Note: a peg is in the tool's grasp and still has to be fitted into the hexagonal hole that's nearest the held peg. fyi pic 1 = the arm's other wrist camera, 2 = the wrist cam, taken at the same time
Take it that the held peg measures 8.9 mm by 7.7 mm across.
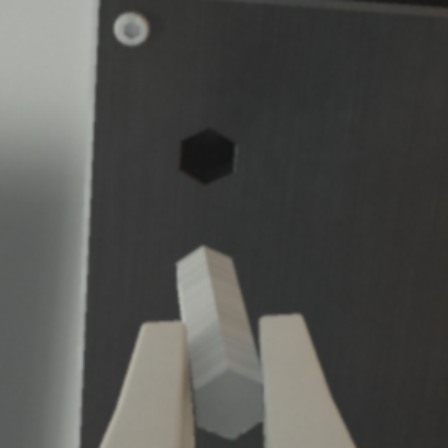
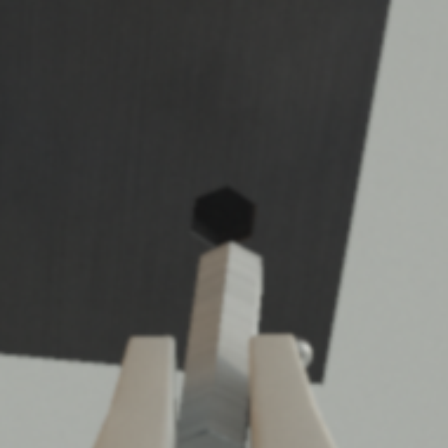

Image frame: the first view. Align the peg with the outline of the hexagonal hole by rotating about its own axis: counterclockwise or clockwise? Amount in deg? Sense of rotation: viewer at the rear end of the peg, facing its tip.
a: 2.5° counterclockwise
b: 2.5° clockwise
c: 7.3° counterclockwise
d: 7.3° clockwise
d

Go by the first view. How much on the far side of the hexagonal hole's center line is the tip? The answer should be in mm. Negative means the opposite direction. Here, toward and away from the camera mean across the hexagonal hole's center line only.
5.8

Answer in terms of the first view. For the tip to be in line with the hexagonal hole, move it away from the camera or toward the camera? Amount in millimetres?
Toward, 5.8 mm

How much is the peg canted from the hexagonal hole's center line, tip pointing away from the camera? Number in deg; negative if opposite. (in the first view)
8.2

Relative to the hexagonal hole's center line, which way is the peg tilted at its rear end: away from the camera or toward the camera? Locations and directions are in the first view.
Toward

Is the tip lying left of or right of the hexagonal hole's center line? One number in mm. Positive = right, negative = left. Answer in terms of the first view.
-0.4

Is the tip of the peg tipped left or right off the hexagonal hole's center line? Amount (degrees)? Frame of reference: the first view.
Left, 4.5°

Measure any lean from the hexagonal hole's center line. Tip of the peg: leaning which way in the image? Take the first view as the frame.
Left

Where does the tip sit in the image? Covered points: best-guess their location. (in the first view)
x=204, y=274

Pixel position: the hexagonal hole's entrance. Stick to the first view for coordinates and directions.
x=208, y=157

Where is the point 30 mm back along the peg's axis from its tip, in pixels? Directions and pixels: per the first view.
x=224, y=374

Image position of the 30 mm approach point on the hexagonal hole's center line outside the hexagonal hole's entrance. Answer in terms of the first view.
x=207, y=246

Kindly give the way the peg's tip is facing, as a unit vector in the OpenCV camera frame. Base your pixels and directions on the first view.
[-0.12, -0.18, 0.98]

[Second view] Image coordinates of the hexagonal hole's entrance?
x=223, y=218

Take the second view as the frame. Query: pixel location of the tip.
x=231, y=269

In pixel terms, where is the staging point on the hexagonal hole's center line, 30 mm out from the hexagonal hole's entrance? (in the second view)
x=226, y=317

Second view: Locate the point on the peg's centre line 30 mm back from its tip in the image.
x=213, y=420

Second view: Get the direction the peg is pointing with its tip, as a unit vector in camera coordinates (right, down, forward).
[0.08, -0.61, 0.79]

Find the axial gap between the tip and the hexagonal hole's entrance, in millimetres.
27.7 mm

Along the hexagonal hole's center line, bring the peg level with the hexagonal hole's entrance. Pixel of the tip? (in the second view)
x=227, y=182

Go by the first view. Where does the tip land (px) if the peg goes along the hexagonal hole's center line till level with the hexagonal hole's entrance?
x=205, y=189

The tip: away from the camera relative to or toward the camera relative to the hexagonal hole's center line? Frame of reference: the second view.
Toward

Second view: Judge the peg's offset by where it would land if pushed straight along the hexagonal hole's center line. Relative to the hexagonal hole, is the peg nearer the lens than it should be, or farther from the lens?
Nearer
